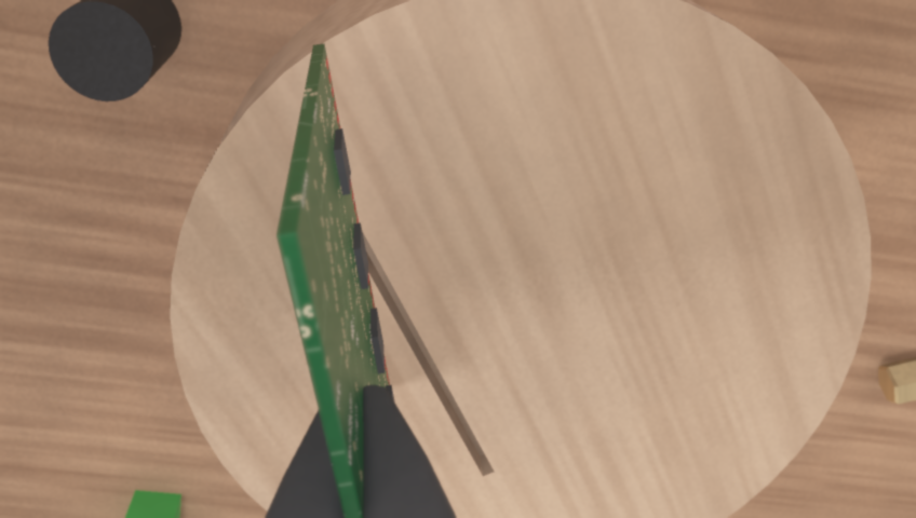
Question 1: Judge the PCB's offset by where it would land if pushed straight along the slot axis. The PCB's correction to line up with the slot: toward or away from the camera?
Away
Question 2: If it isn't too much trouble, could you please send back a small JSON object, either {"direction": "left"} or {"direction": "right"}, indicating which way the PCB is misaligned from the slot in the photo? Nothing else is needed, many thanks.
{"direction": "left"}
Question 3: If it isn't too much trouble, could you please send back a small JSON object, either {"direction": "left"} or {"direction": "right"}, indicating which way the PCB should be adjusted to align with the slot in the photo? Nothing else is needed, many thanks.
{"direction": "right"}
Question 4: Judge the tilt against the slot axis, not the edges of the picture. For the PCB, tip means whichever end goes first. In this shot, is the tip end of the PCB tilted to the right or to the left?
It's tilted to the left.
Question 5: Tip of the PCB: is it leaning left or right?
Left.
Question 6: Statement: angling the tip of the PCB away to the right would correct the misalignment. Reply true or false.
true
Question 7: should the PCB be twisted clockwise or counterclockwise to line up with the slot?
counterclockwise
